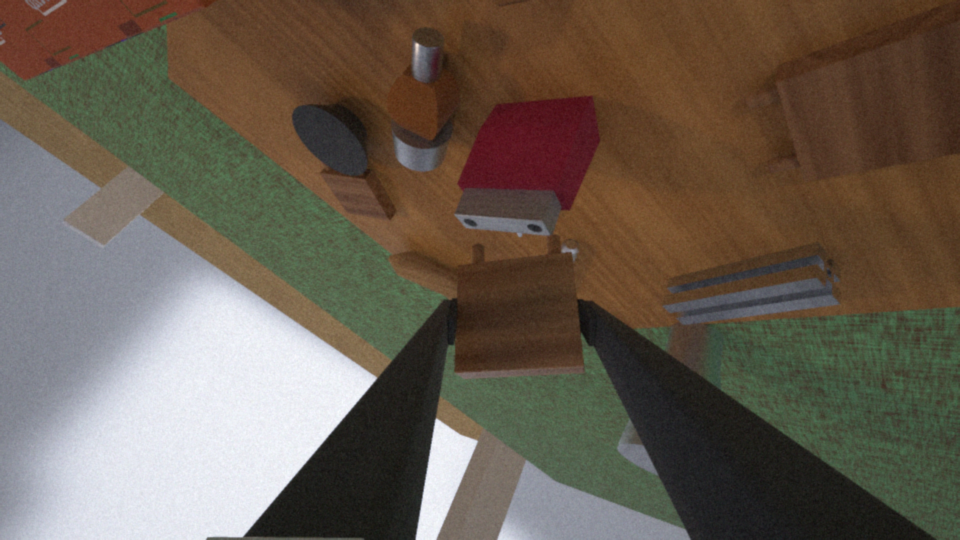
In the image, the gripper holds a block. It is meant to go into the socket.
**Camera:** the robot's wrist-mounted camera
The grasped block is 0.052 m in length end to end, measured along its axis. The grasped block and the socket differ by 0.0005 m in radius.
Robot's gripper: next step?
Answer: Swing the block's tail end 18° to the left and 9° away from the viewer, pivoting on its leading end. Twist it 10° anticlockwise, as seen from its tail end. Move the block 7.4 mm to the left and 3.1 mm away from the viewer. Then guide it straight in.
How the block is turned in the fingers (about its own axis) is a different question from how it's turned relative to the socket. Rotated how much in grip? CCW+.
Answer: +15°
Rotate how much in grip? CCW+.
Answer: -15°
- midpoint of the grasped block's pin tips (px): (514, 241)
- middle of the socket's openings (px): (501, 225)
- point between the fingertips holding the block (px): (517, 310)
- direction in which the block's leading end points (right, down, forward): [0.01, -0.90, 0.45]
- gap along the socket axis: 6.0 mm
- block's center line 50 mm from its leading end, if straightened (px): (472, 363)
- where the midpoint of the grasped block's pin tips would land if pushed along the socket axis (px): (519, 228)
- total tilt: 20°
